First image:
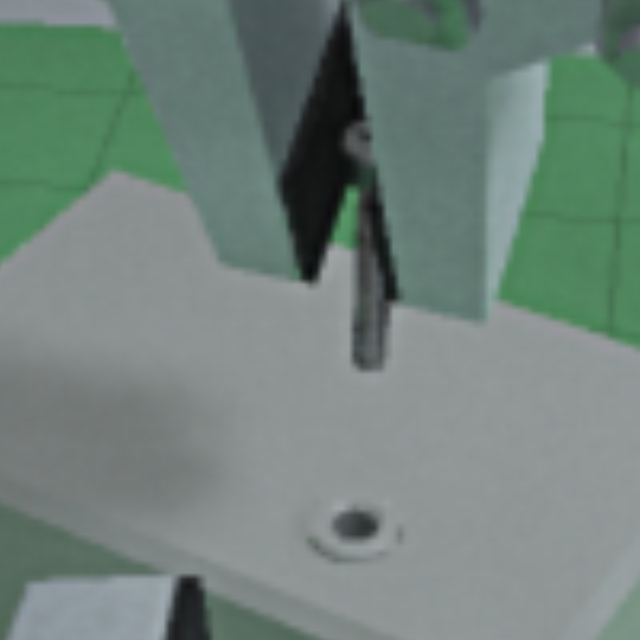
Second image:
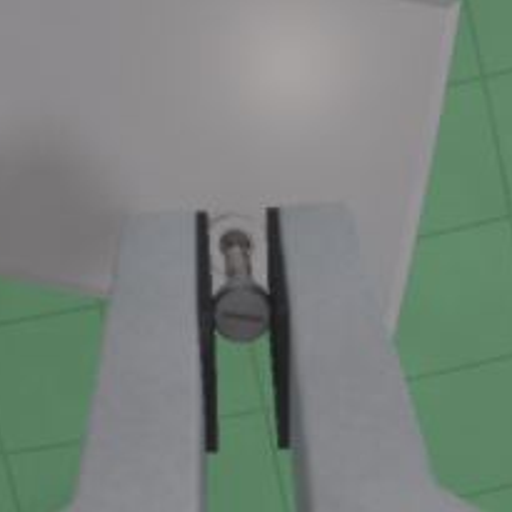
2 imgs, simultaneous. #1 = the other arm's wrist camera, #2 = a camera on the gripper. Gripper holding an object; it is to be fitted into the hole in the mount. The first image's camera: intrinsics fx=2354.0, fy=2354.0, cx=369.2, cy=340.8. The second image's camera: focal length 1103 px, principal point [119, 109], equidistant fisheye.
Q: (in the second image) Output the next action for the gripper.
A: Tilt the object's rear end 4 deg left and 4 deg up in the image, pivoting on its tip. Shift the object 1.3 mm left and 1.5 mm down in the image. Then guide it straight in.
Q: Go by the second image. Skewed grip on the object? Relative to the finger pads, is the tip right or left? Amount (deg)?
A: 0 deg
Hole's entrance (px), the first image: [353, 520]
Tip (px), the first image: [369, 361]
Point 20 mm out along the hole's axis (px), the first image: [348, 340]
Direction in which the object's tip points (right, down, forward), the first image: [-0.02, 0.73, 0.68]
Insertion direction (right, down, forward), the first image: [0.02, 0.78, 0.62]
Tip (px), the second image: [237, 257]
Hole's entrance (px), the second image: [233, 246]
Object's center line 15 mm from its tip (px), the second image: [240, 292]
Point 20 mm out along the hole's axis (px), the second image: [224, 275]
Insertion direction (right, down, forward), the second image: [0.15, -0.04, 0.99]
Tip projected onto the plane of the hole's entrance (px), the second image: [243, 234]
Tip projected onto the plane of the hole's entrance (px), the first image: [373, 513]
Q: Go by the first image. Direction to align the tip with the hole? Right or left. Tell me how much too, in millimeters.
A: 1.8 mm left
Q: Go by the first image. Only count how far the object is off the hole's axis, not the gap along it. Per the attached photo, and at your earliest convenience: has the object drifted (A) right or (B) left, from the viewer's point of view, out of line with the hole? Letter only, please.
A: A
